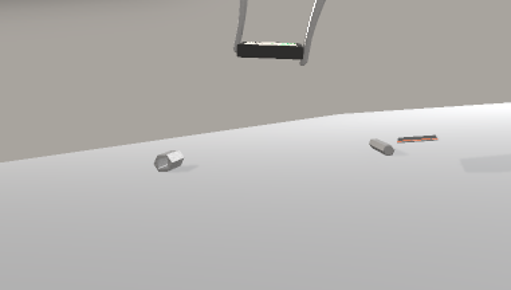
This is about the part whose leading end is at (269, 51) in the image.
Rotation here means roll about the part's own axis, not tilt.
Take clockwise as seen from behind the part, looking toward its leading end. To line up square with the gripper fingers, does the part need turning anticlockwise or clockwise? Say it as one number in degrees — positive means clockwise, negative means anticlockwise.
-9
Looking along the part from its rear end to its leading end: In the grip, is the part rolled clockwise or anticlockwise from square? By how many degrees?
Clockwise, 9°
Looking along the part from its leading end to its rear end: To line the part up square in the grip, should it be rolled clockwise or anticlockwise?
Clockwise
